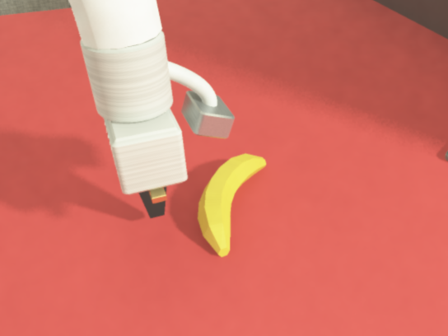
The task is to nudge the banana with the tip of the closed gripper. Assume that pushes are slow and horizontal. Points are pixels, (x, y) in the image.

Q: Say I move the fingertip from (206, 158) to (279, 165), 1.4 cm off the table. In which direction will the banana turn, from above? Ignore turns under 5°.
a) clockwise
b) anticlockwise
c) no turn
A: a
